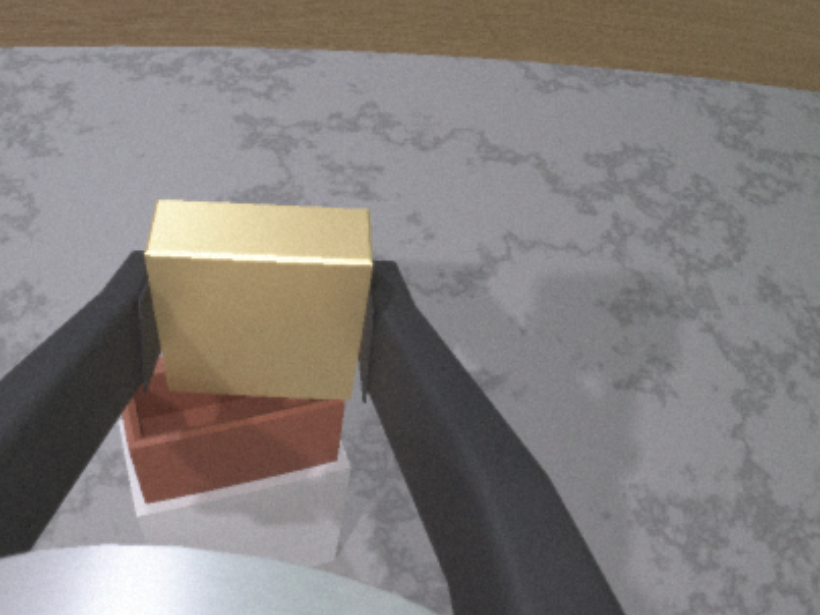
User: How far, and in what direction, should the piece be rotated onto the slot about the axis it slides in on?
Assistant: 18 degrees counterclockwise
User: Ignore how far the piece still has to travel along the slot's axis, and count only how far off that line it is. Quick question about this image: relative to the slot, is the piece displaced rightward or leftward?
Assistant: It's displaced rightward.
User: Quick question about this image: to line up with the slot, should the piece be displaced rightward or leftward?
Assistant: It should be displaced leftward.
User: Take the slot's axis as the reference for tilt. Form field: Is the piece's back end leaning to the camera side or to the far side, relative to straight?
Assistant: The back end leans 2° to the camera side.
